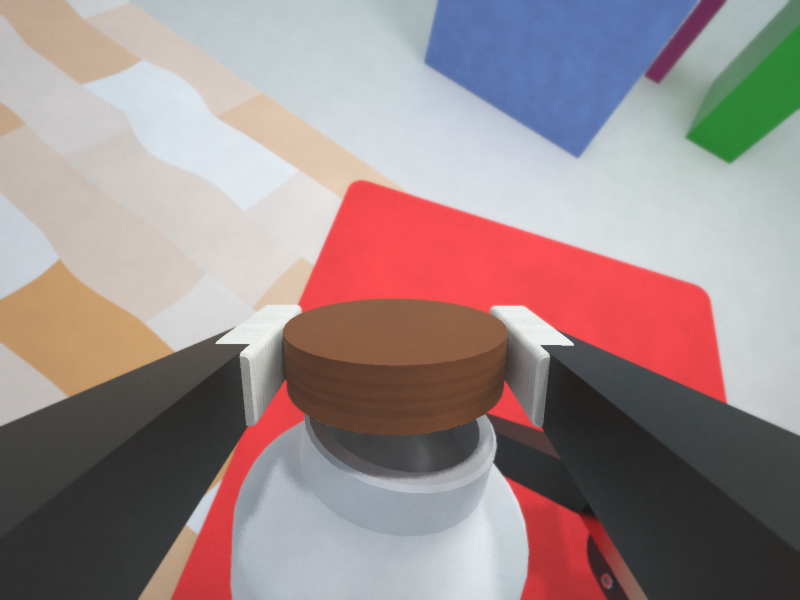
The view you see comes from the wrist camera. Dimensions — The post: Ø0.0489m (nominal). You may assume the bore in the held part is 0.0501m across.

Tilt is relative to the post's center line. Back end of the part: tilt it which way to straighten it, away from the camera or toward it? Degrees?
Toward the camera, 4°

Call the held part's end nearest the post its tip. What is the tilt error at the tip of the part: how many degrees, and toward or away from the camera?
4° toward the camera

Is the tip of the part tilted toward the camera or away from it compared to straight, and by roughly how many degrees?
Toward the camera, 4°

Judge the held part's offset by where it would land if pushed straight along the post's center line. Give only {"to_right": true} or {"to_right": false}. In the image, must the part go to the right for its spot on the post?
{"to_right": true}

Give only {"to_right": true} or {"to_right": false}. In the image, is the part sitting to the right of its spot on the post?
{"to_right": false}

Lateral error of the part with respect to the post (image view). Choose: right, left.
Left

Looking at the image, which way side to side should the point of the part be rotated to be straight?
Left

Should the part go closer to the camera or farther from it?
Closer

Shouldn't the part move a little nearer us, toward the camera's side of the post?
Yes

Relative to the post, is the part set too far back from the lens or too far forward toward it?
Too far back from the lens, 1 mm.
